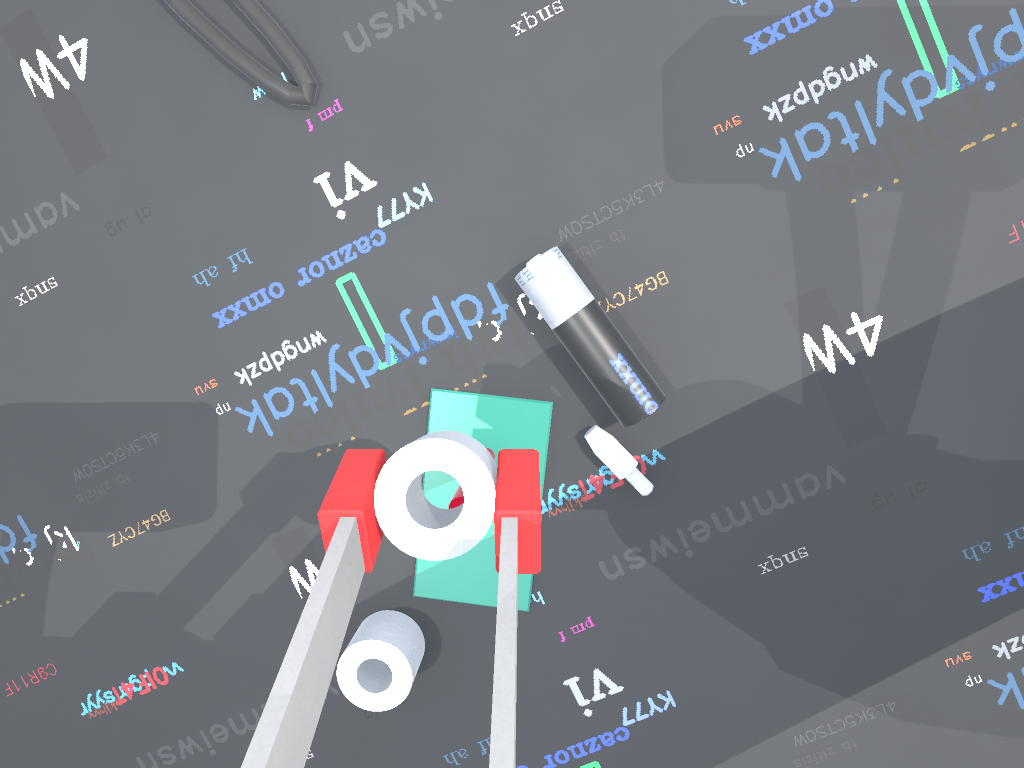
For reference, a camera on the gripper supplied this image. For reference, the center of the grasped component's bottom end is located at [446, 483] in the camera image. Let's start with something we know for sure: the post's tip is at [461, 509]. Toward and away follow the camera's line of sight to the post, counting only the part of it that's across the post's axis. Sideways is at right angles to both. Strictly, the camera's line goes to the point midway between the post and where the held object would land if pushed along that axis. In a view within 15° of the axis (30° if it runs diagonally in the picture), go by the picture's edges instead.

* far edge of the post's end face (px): [455, 520]
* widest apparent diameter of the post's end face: 26 px
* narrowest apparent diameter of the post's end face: 25 px
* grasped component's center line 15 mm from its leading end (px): [438, 494]
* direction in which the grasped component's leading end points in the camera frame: [0.02, 0.00, 1.00]
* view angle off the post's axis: 21°
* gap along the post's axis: 8 mm
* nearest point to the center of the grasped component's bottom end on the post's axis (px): [456, 518]
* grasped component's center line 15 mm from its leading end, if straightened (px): [435, 501]
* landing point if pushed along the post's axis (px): [451, 475]
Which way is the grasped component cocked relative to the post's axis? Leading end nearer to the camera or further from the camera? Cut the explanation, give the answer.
further
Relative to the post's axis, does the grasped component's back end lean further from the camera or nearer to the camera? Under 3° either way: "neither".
nearer
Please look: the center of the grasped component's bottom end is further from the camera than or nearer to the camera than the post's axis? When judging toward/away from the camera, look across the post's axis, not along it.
nearer
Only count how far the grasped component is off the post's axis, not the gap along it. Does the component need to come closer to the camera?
No.
